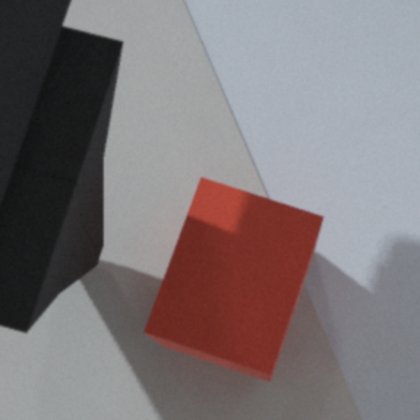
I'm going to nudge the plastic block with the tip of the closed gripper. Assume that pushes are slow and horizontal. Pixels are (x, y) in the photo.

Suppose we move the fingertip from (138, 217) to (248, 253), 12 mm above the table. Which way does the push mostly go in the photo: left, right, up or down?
right

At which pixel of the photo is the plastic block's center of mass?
(238, 286)

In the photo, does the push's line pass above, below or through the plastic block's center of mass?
Above it

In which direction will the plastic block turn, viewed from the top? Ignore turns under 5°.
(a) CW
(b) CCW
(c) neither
a
